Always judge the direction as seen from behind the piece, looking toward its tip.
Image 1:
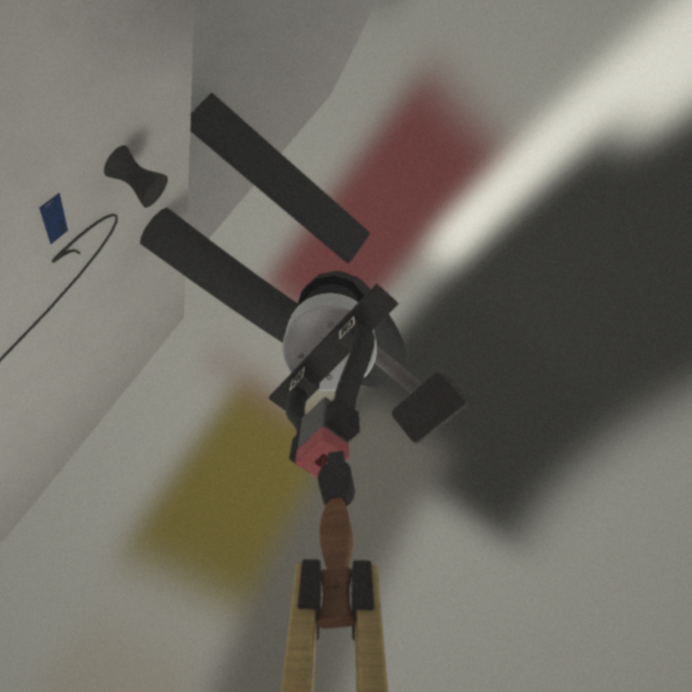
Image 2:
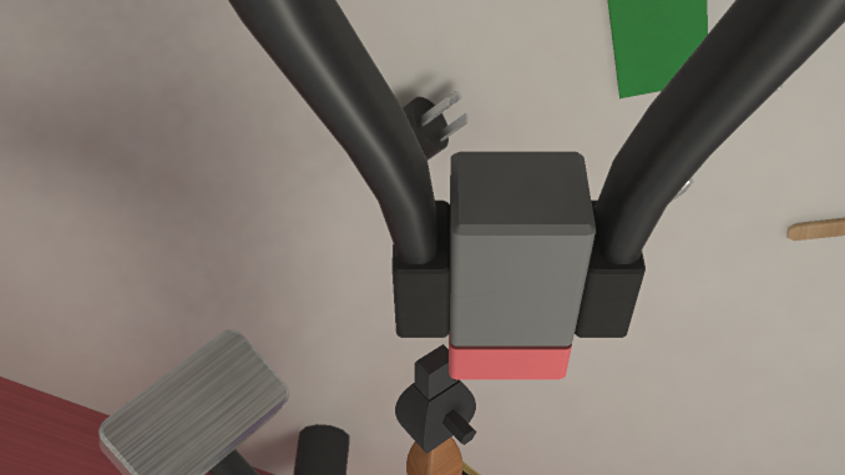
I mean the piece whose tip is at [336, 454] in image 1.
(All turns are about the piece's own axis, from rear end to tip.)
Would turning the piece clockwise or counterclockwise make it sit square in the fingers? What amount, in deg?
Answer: clockwise, 11°
